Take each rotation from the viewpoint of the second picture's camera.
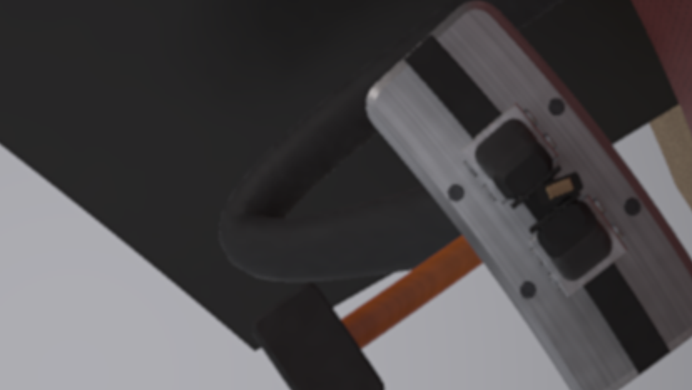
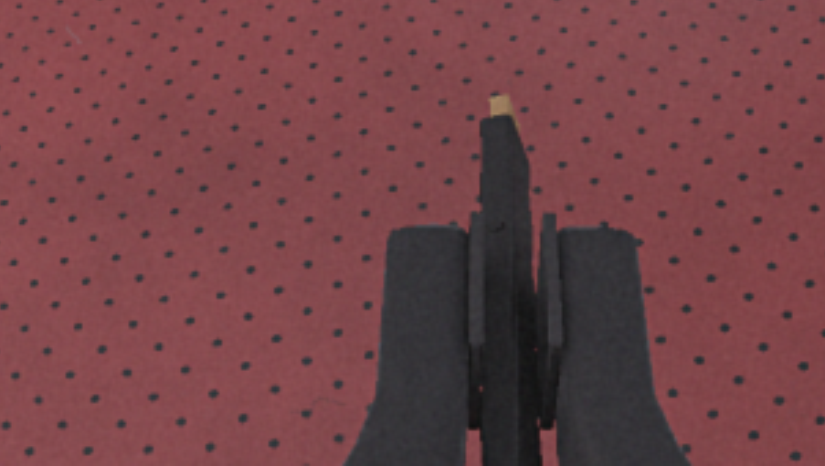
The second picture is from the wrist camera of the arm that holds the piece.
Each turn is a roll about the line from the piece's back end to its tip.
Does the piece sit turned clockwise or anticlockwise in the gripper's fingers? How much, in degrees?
17° anticlockwise

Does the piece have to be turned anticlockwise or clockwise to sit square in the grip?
Clockwise
